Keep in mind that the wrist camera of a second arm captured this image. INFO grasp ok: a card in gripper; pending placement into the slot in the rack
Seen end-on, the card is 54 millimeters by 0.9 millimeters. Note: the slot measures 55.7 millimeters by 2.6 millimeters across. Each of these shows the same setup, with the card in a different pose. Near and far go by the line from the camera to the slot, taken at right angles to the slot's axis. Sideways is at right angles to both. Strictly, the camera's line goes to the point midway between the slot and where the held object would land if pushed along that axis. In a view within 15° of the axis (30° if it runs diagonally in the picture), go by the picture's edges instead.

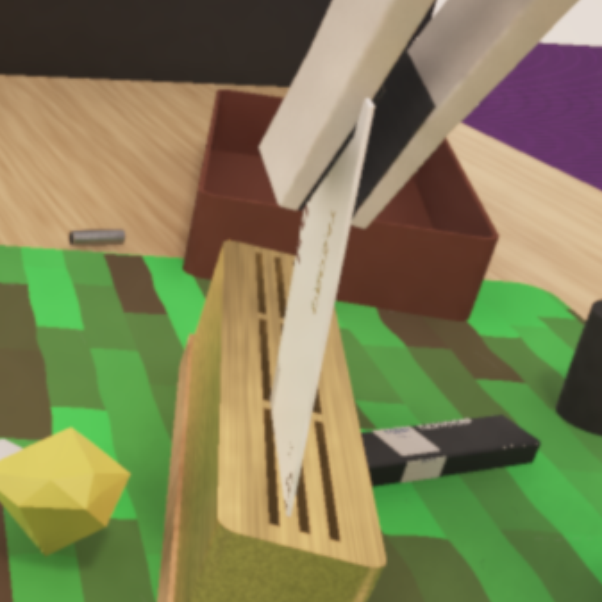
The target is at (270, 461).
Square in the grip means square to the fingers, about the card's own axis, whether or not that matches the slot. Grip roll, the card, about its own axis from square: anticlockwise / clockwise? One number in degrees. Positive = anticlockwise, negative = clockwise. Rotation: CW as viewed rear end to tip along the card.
-19
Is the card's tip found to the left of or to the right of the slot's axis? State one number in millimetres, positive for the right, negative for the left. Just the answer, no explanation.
+1.2
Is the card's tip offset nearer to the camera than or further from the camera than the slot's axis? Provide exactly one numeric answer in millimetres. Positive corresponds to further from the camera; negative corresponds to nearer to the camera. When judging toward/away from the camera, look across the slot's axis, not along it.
-5.1
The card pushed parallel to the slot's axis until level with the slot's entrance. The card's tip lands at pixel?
(272, 473)

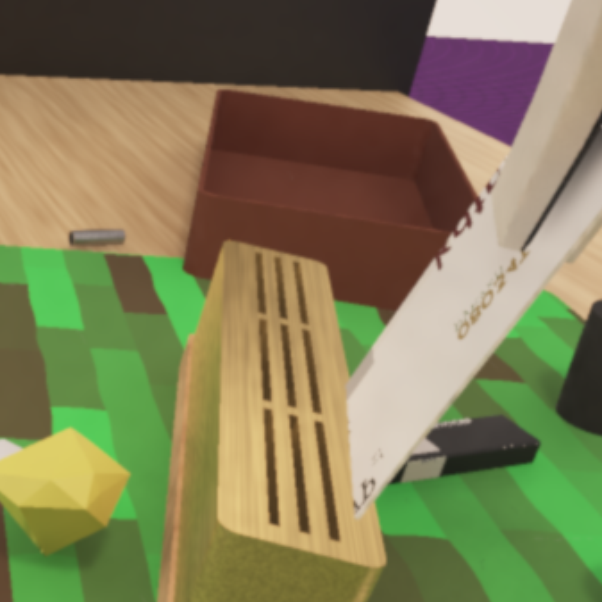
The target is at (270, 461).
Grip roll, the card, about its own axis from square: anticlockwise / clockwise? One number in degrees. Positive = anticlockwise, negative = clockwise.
-1
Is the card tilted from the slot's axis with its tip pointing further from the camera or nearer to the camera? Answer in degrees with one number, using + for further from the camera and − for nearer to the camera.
+4
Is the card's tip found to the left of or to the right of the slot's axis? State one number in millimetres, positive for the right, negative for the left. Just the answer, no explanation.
+16.1
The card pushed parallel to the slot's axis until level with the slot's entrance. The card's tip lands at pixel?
(337, 480)

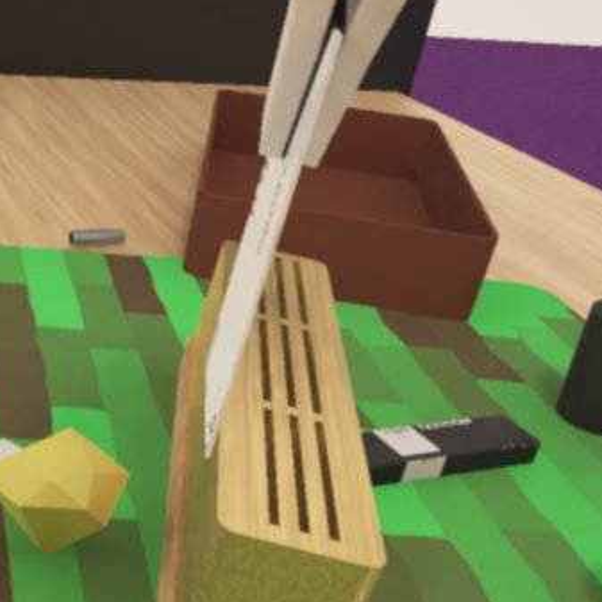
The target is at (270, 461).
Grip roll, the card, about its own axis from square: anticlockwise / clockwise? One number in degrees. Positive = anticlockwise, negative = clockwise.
0
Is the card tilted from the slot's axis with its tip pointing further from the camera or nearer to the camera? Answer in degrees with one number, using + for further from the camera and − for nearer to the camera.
-2
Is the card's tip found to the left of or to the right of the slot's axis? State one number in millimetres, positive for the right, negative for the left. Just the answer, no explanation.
-18.6
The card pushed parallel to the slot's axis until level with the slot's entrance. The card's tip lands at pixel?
(192, 448)

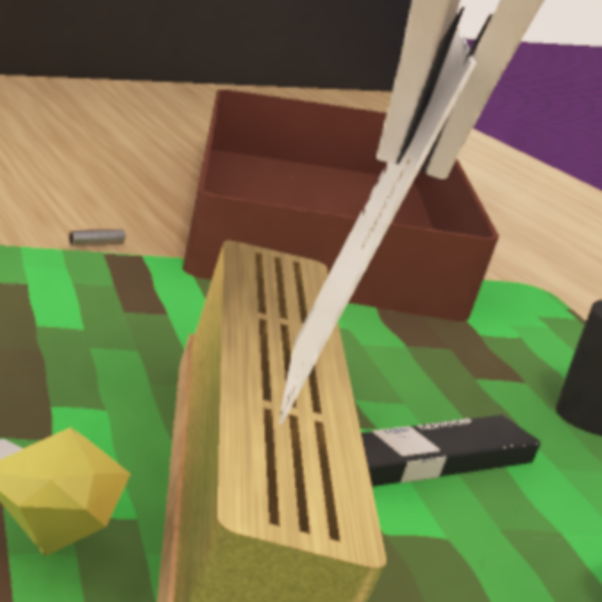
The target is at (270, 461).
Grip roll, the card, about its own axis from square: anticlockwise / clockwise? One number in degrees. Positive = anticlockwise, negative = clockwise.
+9
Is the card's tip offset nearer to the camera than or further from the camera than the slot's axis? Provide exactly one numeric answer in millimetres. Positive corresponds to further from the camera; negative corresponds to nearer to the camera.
+25.6
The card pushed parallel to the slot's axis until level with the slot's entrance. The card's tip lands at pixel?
(275, 414)

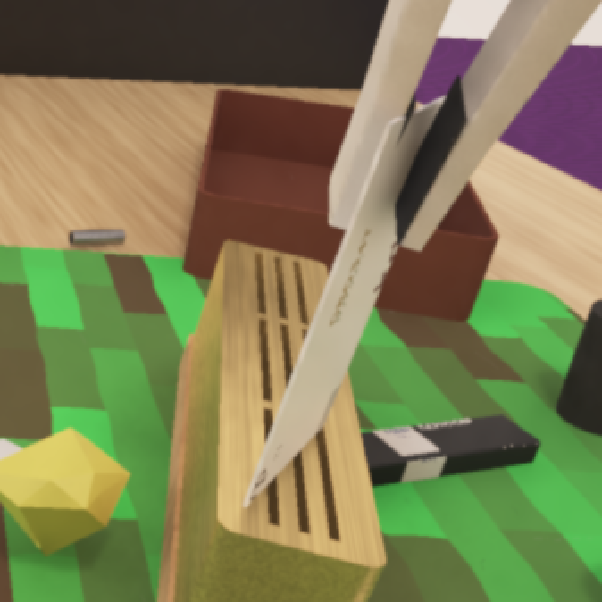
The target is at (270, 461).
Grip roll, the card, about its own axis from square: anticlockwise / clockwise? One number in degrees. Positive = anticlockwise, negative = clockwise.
-23
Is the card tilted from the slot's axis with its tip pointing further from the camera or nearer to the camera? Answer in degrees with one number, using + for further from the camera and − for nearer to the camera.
0
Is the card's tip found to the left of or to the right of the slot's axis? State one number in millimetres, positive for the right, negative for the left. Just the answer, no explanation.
+3.5
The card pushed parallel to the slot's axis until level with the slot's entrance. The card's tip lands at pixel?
(284, 466)

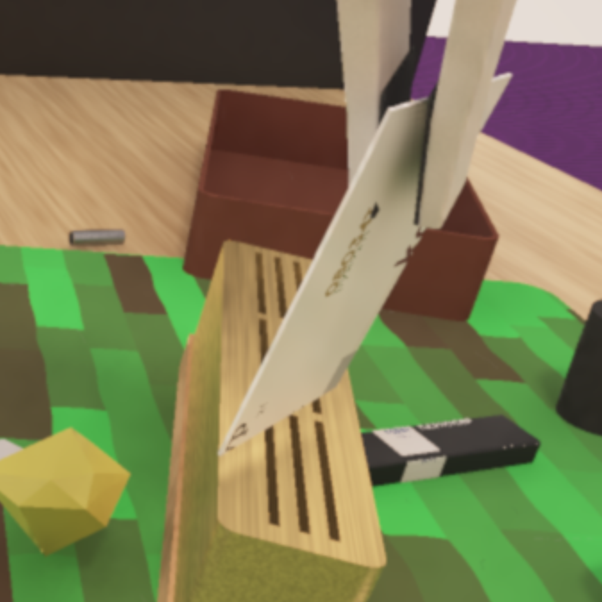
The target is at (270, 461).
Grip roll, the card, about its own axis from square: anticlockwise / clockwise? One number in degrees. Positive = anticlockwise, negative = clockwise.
-12
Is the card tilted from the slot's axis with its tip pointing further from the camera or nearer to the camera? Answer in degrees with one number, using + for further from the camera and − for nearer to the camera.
+7
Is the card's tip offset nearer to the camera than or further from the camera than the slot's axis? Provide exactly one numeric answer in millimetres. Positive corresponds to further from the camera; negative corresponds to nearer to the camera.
+11.9
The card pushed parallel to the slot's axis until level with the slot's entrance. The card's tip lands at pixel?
(272, 438)

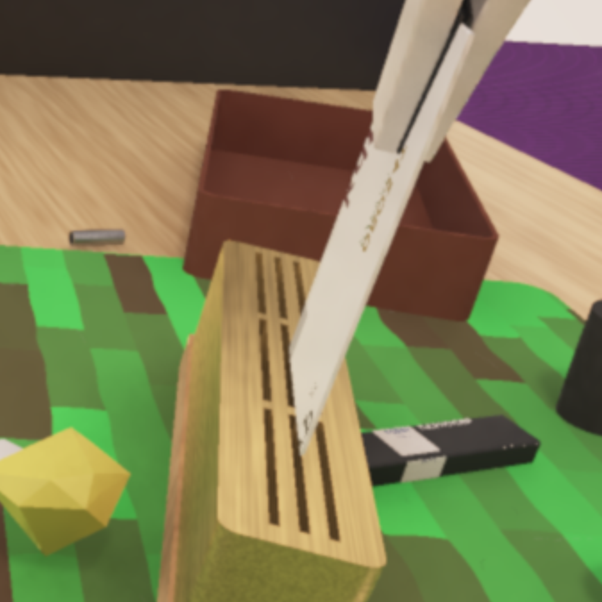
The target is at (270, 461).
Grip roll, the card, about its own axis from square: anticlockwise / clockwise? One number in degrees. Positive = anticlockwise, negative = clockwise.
0
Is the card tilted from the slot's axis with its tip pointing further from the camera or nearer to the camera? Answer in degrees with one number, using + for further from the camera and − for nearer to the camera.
0
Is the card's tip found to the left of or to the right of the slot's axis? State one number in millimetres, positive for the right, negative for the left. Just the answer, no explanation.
0.0
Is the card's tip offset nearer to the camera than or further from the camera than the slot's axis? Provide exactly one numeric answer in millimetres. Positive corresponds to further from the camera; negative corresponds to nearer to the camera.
0.0
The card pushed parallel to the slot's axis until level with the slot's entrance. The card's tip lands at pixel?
(270, 461)

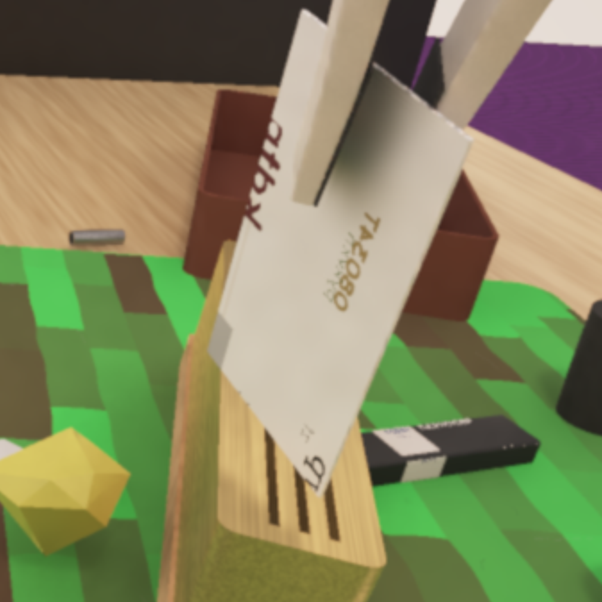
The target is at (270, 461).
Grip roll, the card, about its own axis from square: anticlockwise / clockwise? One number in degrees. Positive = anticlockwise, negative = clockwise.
+32
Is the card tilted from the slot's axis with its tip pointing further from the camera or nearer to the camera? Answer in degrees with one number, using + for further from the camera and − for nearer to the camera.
+12
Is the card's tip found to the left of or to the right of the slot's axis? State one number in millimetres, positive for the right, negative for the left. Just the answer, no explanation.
-5.8
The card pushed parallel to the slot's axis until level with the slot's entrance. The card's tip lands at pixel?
(247, 454)
